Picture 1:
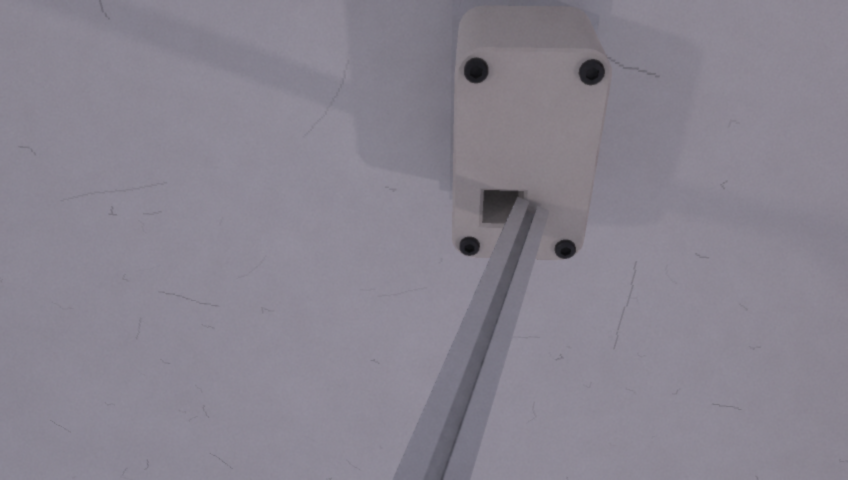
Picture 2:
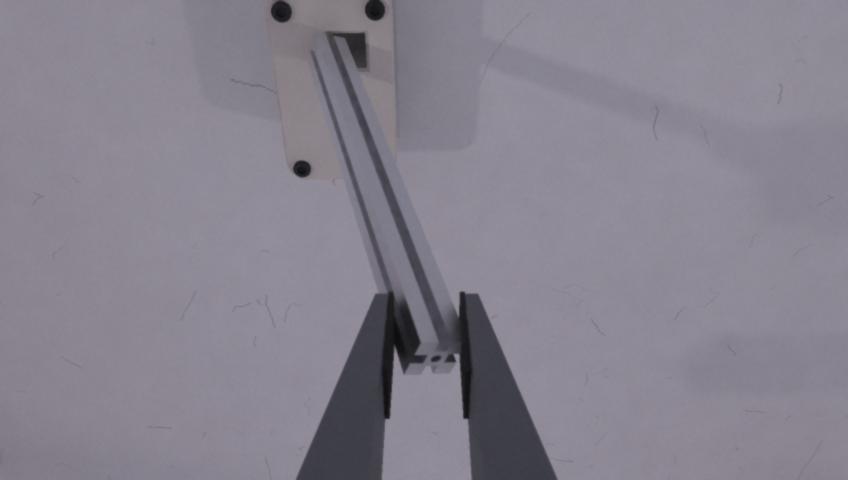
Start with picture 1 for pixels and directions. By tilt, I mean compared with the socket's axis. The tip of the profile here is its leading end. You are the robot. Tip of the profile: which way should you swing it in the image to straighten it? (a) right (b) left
b
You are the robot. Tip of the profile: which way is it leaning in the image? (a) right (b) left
a
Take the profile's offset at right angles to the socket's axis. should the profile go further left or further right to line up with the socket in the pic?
further left
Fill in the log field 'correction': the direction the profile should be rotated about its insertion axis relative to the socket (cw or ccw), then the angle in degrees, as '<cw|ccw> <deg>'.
ccw 19
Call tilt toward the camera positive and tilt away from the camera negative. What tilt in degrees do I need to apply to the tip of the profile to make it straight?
+12°
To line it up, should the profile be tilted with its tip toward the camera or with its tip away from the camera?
Tilt it 12° with its tip toward the camera.
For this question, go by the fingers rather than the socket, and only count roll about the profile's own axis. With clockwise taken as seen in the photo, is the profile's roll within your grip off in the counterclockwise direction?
No
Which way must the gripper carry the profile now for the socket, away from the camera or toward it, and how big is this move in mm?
Toward the camera, 2.6 mm.
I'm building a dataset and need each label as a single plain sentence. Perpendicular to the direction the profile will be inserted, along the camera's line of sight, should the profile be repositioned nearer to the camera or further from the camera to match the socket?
It should be repositioned nearer to the camera.
